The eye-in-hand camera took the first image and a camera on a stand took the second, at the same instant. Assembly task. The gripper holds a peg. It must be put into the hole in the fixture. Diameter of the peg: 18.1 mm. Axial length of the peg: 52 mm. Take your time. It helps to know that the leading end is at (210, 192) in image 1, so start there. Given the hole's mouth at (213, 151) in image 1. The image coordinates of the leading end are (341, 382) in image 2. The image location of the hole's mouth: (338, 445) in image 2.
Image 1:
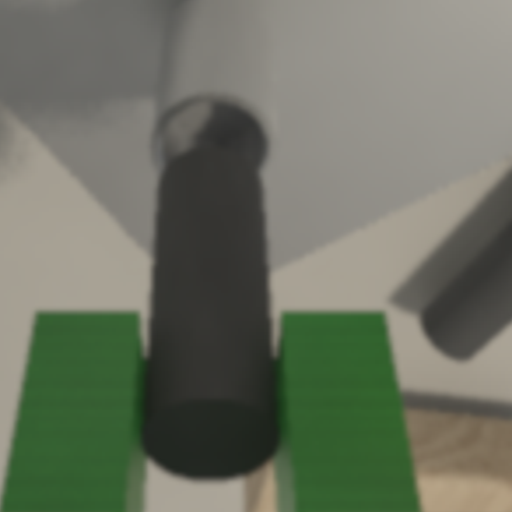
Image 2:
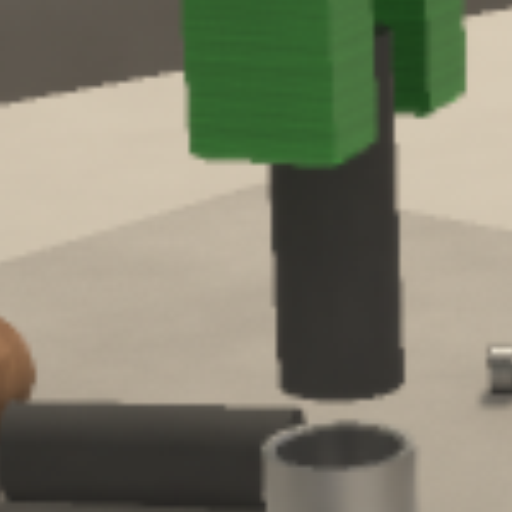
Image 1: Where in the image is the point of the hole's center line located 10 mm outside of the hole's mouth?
(212, 186)
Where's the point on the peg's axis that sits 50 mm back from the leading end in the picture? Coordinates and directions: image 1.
(210, 429)
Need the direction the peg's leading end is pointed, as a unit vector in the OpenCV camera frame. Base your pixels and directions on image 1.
[0.00, -0.78, 0.63]
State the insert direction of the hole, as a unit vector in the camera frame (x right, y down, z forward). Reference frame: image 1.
[0.02, -0.77, 0.63]
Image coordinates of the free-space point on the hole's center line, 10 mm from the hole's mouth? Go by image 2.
(334, 381)
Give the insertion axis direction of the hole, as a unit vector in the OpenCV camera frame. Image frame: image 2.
[0.10, 0.96, 0.28]
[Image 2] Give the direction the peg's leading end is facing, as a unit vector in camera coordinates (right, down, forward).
[0.09, 0.96, 0.26]
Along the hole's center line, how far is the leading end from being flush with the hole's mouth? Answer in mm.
10 mm
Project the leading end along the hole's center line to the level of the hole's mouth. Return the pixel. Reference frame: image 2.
(344, 446)
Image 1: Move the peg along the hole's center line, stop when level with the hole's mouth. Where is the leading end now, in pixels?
(211, 157)
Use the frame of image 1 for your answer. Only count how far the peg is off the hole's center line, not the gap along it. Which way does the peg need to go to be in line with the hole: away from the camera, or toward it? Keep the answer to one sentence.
It needs to go toward the camera.
